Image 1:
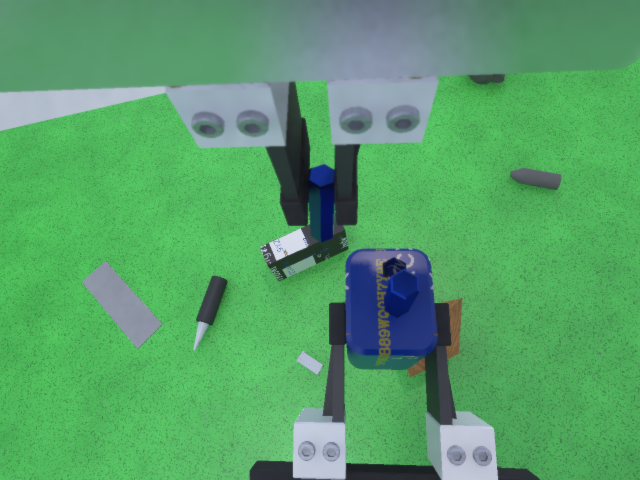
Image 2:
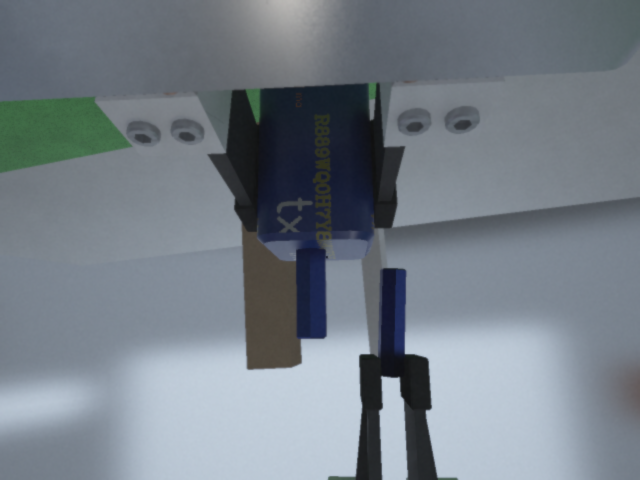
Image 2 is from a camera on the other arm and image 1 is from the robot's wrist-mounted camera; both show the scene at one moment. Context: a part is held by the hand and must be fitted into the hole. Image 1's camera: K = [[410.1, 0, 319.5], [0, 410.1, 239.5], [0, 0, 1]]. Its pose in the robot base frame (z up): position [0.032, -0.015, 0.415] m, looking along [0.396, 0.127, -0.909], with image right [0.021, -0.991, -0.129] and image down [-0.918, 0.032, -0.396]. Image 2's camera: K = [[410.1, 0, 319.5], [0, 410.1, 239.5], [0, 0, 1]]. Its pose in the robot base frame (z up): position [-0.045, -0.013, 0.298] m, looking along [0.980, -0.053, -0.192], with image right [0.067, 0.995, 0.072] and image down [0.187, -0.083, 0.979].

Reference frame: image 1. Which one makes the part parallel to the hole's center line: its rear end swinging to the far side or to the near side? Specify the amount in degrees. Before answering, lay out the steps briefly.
If it were straight, the part would be seen about 24° from end-on
It's seen about 28° from end-on
Its rear end leans 28 - 24 = 4° to the far side, so its tip points to the near side
Final answer: near side, 4°
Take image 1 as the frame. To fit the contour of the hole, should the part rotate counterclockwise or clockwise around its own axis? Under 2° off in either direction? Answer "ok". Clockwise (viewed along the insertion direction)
counterclockwise
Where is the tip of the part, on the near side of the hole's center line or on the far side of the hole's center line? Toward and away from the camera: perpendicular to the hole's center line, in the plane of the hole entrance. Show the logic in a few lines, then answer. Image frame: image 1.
Image 1: tip at [322, 232], hole at [394, 269]
Image 2: tip at [393, 268], hole at [314, 257]
Let g be the gap along the axis, d the offset away from image 1's camera, and s the offset to the right in image 1
s ≈ -25.6 mm
In image 1 it looks 5.2 mm out along the axis: 0.34 g + 0.91 d + 0.25 s = 5.2
In image 2 it looks 4.0 mm out along the axis: 0.99 g + 0.16 d = 4.0
Solving: g = 2.1 mm, d = 12.0 mm
Final answer: far side
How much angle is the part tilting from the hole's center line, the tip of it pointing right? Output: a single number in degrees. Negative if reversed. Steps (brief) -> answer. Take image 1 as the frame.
Tip at [322, 232]
30 mm back along its center line: [322, 184]
If it were straight, that would be at [315, 189]
The difference has a component of 6.0 px right
At about 3.45 px/mm, that's 6.0 / 3.45 = 1.7 mm
Its rear end leans asin(1.7 / 30) = 3° that way, so its tip points left
Final answer: -3
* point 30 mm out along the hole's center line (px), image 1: [405, 234]
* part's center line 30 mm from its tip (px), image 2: [390, 361]
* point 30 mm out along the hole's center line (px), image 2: [315, 359]
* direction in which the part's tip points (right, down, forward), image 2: [0.05, -0.99, 0.13]
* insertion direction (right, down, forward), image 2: [-0.01, -0.98, 0.20]
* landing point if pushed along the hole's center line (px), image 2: [392, 261]
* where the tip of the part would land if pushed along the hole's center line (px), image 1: [322, 234]
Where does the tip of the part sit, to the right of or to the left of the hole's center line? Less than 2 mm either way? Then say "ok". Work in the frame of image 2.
right
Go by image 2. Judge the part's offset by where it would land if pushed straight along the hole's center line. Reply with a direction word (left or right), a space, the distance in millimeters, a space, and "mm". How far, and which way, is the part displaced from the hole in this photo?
right 24.6 mm
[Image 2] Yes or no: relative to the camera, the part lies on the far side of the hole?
Yes
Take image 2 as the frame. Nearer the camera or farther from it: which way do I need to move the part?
Nearer the camera.
